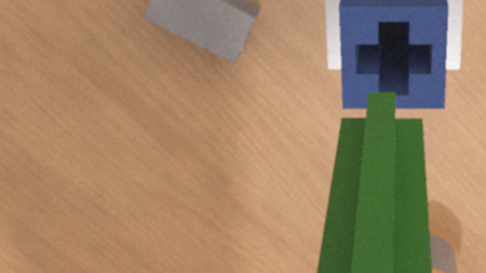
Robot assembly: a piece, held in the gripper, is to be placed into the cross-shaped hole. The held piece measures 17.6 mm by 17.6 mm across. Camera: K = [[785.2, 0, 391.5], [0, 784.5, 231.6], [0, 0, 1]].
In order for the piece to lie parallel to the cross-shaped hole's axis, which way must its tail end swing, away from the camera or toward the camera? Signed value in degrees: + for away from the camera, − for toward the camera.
0

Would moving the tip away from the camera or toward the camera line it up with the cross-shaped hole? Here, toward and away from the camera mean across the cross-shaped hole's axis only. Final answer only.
Toward

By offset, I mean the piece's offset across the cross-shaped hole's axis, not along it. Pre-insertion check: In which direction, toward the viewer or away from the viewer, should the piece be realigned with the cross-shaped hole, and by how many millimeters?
Toward the viewer, 2.3 mm

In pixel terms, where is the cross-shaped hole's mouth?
[393, 59]

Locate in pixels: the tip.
[382, 130]

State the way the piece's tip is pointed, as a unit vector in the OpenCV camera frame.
[0.01, -0.52, 0.85]

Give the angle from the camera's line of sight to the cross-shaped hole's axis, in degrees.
20

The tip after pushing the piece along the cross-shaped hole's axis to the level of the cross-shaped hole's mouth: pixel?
[384, 67]
